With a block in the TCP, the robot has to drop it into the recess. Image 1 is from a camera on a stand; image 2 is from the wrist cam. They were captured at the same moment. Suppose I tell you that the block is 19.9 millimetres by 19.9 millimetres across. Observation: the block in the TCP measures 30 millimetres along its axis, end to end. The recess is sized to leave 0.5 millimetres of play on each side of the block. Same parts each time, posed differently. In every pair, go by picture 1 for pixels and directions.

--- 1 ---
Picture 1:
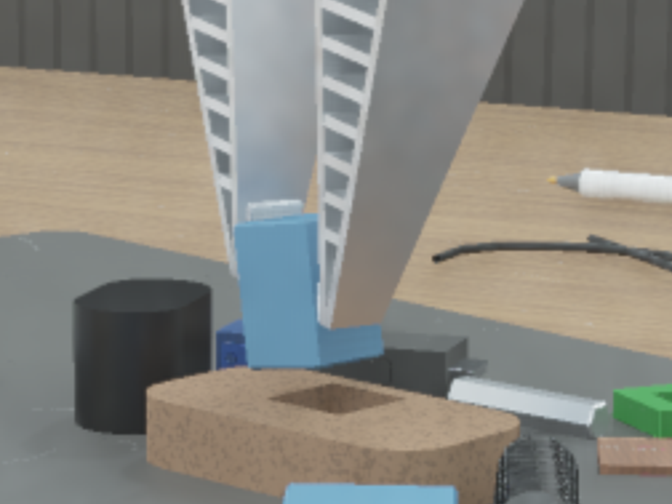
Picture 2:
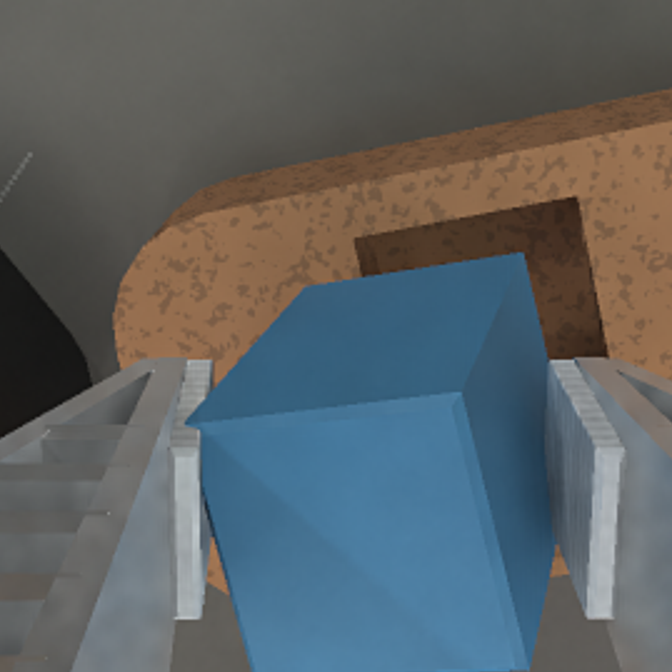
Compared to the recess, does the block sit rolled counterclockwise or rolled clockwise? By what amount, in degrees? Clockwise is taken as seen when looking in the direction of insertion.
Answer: 1 deg counterclockwise

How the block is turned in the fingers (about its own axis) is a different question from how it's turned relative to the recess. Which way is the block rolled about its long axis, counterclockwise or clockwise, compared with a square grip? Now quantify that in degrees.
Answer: 15 deg counterclockwise

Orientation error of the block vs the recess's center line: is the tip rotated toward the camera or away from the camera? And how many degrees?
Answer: 7 deg toward

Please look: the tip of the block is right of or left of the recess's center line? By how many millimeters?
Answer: 4 mm left
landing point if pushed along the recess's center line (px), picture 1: (315, 396)

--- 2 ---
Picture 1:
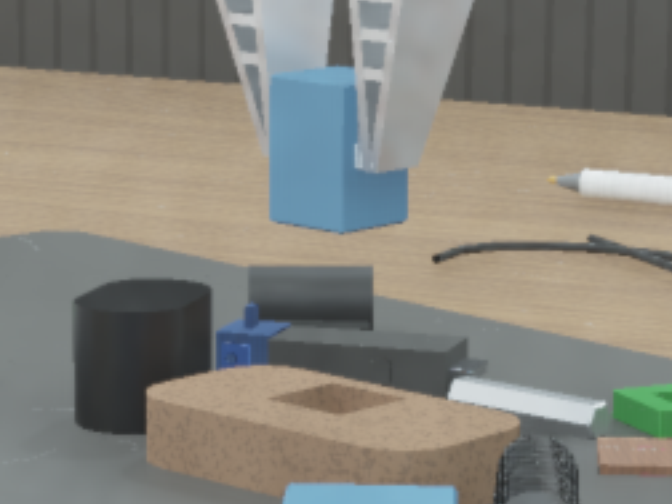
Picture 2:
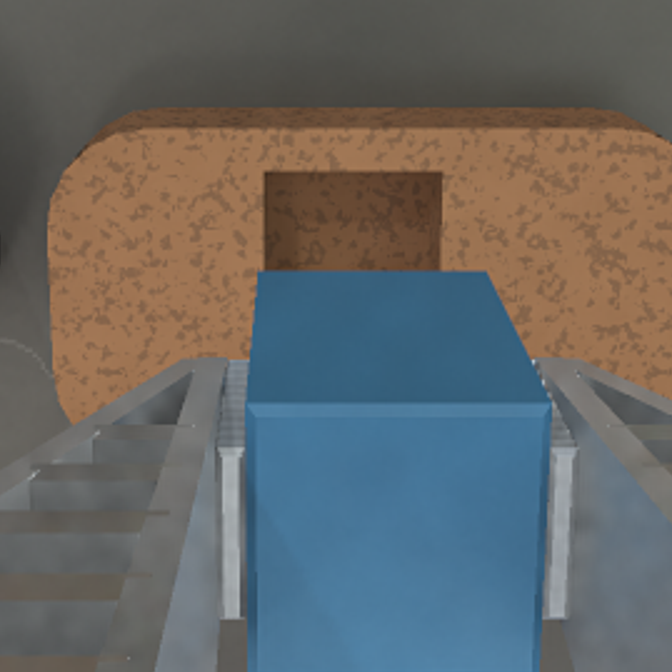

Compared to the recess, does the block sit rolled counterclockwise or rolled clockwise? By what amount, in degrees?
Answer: 0 deg

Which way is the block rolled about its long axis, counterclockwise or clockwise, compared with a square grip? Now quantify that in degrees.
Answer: 0 deg

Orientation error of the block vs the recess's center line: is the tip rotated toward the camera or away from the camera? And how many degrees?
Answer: 0 deg

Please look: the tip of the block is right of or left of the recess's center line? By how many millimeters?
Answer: 0 mm
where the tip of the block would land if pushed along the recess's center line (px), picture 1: (336, 398)

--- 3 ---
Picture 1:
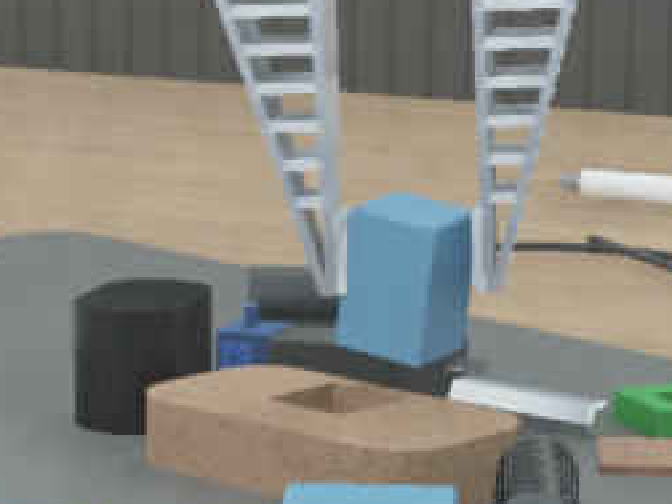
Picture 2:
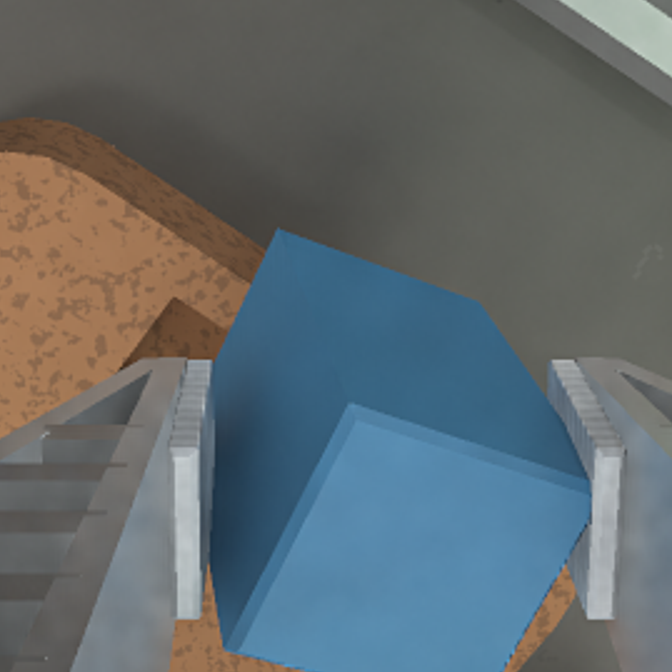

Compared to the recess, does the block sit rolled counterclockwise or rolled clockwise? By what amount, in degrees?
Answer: 12 deg counterclockwise

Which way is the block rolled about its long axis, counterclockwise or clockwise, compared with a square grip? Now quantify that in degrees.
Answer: 25 deg clockwise

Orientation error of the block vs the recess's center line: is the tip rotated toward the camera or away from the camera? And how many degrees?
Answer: 5 deg away

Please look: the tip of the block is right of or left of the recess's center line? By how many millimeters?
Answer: 13 mm right
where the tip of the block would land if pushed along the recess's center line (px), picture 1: (398, 388)

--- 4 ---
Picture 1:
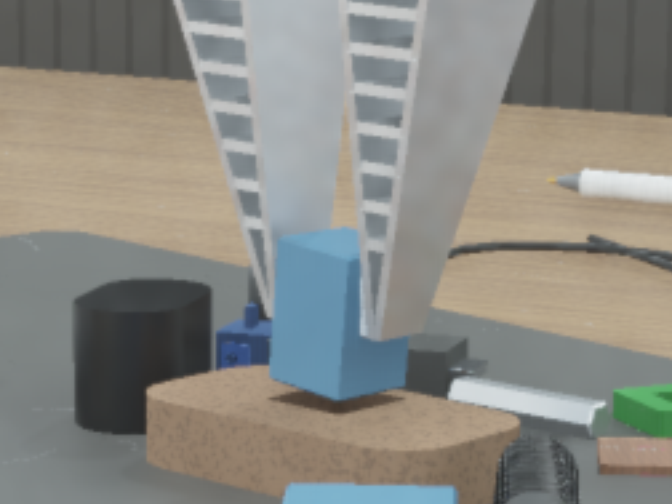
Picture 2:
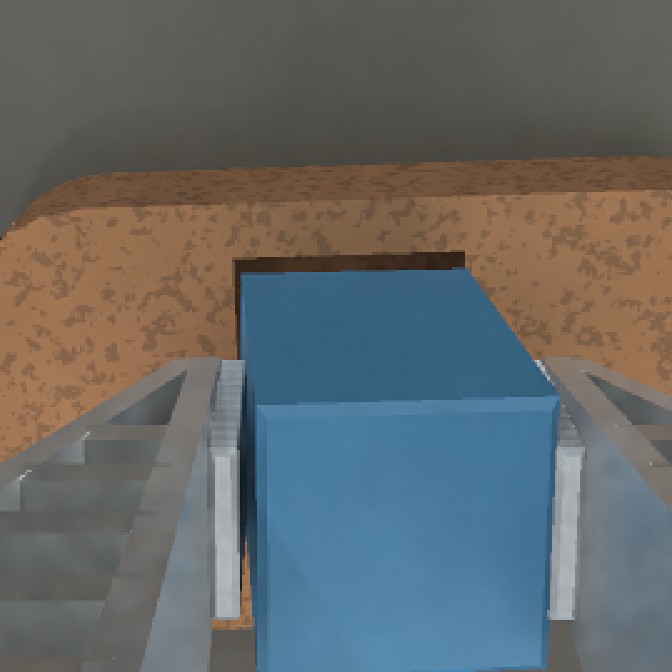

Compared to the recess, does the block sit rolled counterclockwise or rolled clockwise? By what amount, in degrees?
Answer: 2 deg clockwise

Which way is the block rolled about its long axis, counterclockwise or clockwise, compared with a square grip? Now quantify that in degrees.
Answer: 0 deg

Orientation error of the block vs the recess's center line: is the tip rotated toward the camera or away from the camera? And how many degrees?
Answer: 3 deg away

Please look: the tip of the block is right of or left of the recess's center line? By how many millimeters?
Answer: 0 mm
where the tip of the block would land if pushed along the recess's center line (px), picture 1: (336, 398)
